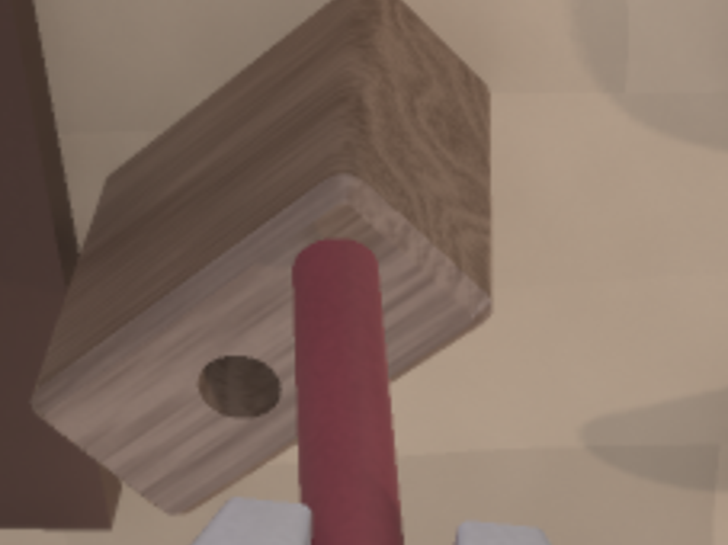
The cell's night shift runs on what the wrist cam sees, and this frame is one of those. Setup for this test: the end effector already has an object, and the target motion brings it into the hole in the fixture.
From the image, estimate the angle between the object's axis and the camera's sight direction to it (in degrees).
45
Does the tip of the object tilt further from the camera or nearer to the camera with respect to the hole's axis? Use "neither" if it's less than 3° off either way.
Nearer
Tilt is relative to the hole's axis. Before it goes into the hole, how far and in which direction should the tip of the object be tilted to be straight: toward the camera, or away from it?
5° away from the camera
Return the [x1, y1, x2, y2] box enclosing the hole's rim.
[198, 355, 281, 418]
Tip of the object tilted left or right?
Left
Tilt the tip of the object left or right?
Right
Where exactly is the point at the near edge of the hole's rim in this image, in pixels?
(243, 356)
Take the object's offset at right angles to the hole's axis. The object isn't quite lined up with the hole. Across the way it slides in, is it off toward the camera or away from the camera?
toward
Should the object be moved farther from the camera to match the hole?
Yes
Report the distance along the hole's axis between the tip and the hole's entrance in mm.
2.8 mm
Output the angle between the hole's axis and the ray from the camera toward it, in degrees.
43
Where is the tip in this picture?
(335, 269)
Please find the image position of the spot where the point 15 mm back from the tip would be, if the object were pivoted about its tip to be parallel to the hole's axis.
(320, 393)
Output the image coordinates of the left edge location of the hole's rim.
(197, 381)
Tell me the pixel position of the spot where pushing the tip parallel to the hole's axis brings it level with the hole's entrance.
(337, 249)
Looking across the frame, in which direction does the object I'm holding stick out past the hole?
To the right.
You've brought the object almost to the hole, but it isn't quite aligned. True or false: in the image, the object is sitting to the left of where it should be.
False
